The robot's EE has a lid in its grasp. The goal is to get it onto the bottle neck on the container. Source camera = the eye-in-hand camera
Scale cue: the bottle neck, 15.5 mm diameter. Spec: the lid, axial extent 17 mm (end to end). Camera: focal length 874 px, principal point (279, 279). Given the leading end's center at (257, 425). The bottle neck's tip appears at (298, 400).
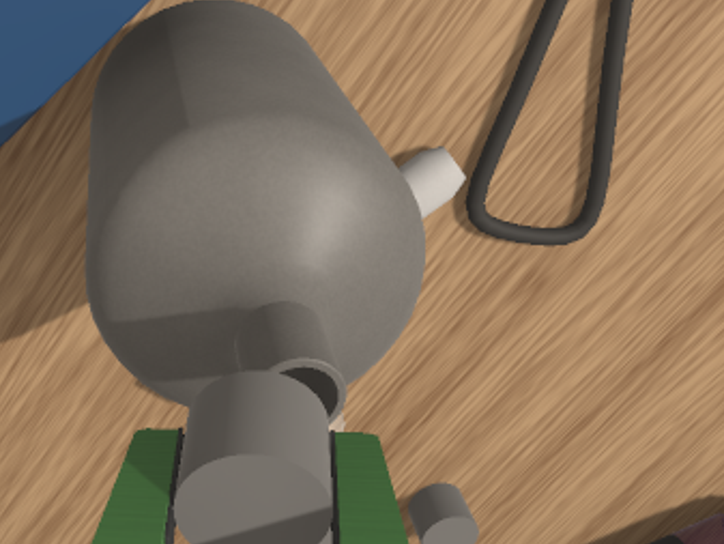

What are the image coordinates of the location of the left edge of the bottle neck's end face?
(249, 414)
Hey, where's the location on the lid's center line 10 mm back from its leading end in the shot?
(255, 473)
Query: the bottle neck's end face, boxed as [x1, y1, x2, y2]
[248, 359, 347, 439]
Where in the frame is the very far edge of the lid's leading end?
(272, 475)
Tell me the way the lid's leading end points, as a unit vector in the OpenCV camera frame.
[0.02, -0.53, 0.85]
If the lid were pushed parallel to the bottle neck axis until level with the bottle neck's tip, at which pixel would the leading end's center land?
(254, 411)
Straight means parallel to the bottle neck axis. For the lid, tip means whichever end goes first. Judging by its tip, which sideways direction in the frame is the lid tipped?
Right
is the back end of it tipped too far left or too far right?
left
